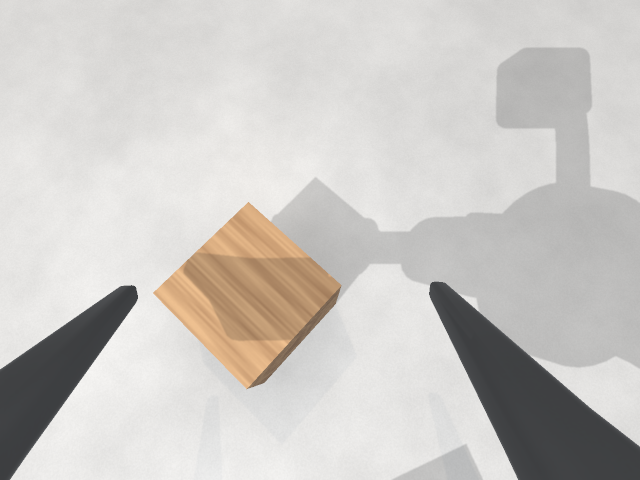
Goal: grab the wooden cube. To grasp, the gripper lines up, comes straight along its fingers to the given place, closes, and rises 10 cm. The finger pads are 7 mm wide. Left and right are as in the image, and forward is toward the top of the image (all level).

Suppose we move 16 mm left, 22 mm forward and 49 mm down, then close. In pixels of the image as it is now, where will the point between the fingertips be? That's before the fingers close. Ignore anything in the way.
[257, 261]

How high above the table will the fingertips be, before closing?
22 mm

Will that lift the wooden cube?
Yes.
